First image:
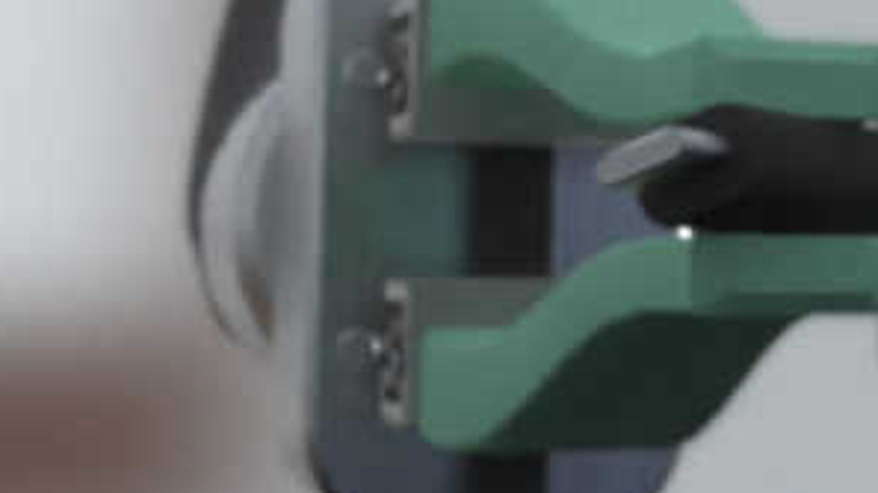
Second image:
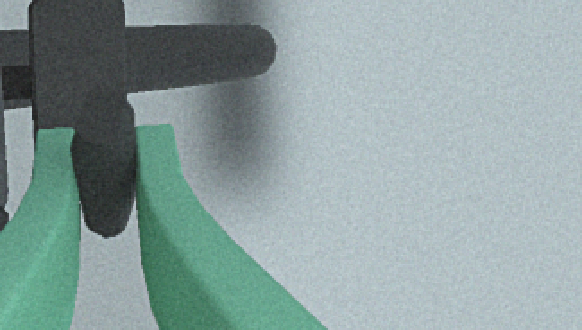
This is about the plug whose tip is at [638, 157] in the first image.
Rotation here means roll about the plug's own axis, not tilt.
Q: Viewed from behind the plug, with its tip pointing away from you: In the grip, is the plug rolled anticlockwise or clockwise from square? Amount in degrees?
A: 19 degrees clockwise
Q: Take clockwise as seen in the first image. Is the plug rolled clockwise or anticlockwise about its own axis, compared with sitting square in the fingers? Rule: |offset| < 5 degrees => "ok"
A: anticlockwise
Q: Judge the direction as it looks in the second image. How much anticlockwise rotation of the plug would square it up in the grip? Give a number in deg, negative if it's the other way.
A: 19
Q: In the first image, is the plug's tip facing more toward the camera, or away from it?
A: toward
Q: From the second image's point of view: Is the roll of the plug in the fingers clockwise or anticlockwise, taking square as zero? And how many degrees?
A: 19 degrees clockwise
